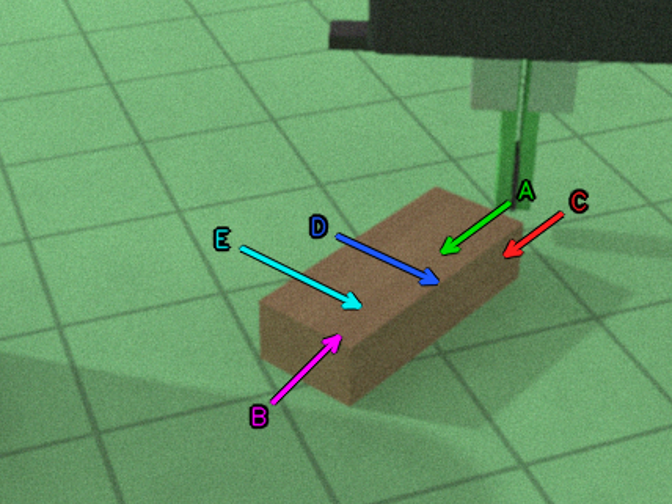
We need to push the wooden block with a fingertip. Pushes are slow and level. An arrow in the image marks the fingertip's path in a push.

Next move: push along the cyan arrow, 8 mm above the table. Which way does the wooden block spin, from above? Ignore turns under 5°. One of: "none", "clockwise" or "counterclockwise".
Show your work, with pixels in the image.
The push goes from (242, 248) to (358, 305).
In the image, it goes mostly right.
The center of mass is at (395, 288). Projected to the push's height, it's at (395, 296).
The push's line passes below the center of mass.
Pushing right, below the center of mass, turns it counterclockwise.
Answer: counterclockwise
